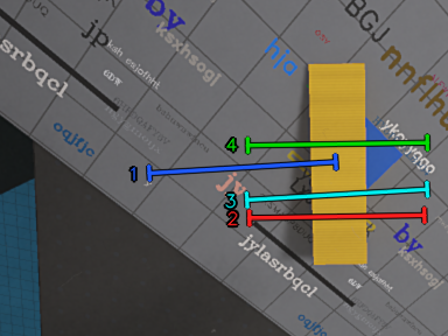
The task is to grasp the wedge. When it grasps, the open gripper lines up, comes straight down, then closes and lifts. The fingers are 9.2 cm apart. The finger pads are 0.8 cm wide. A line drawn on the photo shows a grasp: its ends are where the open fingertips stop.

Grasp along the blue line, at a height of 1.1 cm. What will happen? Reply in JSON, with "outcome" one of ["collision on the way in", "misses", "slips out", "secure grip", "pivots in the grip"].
{"outcome": "collision on the way in"}
